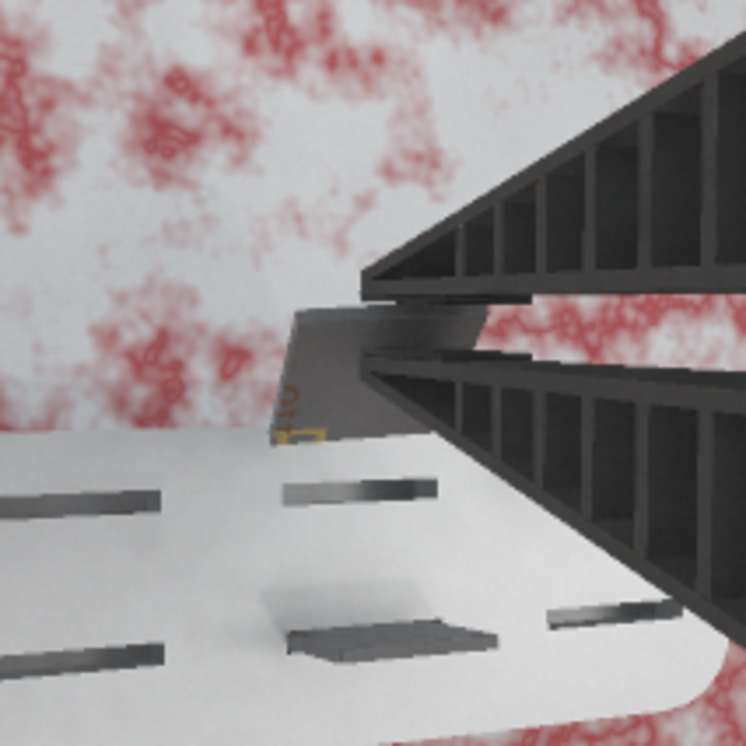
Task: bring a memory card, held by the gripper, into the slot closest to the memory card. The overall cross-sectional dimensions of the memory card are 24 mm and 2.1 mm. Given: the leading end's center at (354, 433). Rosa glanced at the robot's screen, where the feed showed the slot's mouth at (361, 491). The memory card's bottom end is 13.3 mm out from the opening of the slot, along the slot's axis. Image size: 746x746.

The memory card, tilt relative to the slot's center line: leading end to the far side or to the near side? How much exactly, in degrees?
12° to the far side
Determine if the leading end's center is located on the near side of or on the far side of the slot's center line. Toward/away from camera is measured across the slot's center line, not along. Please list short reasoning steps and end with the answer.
Leading end at (354, 433), slot at (361, 491)
Gap along the axis ≈ 13.3 mm
Pushed straight in, it lands at (319, 435)
Its miss has a component of 39.7 px to the near side
Scale that way ≈ 6.26 px/mm
Offset = 39.7 / 6.26 = 6.3 mm
Final answer: near side
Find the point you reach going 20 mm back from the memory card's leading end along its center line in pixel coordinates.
(377, 360)
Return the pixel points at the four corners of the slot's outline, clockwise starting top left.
(281, 484), (437, 477), (437, 498), (281, 506)
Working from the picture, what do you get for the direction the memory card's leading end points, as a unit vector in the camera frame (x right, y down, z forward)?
[-0.17, 0.51, 0.85]
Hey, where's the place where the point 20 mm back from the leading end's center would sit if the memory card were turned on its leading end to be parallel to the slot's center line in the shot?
(414, 428)
